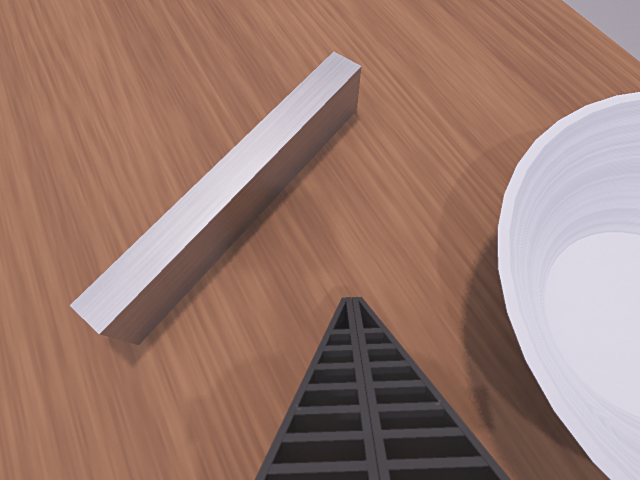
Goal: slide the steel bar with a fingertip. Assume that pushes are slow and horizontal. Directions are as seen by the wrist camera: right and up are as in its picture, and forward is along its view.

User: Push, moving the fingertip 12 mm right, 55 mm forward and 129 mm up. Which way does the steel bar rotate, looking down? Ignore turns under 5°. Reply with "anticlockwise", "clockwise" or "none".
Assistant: none
